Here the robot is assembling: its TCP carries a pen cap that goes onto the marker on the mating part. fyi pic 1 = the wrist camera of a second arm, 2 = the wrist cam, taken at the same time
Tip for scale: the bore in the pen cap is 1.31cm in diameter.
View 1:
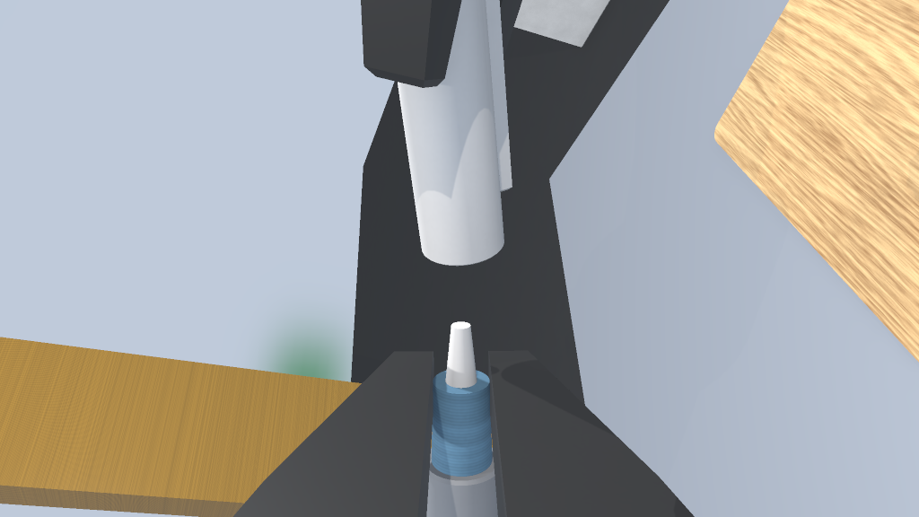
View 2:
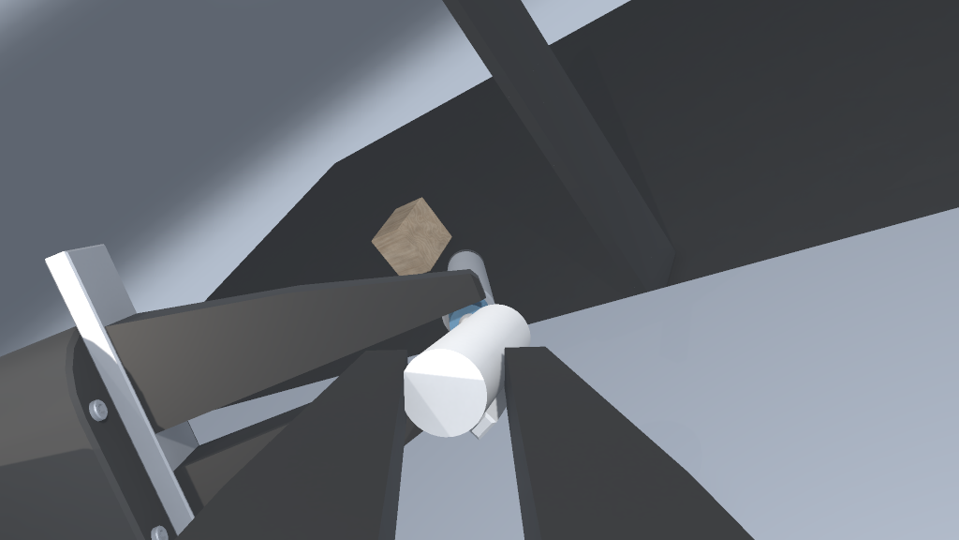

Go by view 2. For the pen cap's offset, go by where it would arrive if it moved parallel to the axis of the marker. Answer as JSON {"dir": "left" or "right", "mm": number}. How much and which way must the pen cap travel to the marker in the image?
{"dir": "left", "mm": 6.0}
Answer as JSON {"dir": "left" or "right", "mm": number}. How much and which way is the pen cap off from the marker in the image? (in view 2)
{"dir": "right", "mm": 6.0}
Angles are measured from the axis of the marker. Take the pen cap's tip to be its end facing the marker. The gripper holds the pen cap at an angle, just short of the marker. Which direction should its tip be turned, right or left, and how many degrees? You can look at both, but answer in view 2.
Left, 14.6 degrees
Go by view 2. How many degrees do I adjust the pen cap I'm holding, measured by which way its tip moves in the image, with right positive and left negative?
-14.6°
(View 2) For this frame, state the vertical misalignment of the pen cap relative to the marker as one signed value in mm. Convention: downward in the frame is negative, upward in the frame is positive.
+1.9 mm
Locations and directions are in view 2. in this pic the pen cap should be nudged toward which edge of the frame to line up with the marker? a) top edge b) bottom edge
b
